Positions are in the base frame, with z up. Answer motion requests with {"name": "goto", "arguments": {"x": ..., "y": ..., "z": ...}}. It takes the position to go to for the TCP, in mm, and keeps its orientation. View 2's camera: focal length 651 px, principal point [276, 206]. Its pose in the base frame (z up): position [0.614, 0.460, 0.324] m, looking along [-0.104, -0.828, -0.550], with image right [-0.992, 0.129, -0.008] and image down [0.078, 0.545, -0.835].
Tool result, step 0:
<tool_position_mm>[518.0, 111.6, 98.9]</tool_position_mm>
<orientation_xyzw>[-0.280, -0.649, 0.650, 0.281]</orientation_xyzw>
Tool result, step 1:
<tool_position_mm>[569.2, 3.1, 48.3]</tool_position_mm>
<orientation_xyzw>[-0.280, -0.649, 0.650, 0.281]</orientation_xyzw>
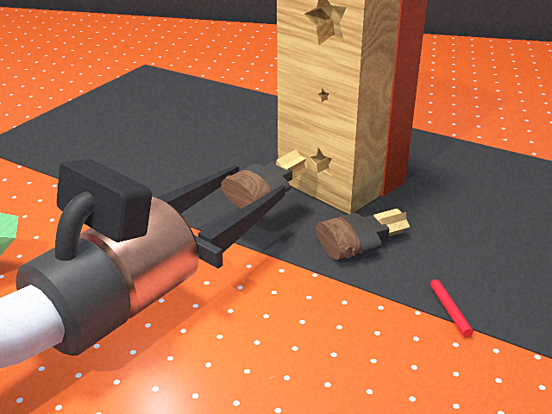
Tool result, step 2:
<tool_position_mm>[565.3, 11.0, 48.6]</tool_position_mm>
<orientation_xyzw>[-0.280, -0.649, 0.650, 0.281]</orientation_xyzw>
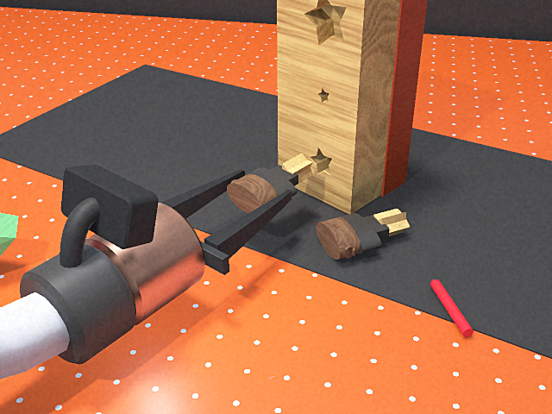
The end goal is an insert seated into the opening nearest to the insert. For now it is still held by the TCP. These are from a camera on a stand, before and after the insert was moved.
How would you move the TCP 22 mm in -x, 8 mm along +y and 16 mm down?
{"name": "goto", "arguments": {"x": 543.3, "y": 19.0, "z": 32.6}}
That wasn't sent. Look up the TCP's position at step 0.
[518.0, 111.6, 98.9]
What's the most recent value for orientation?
[-0.280, -0.649, 0.650, 0.281]
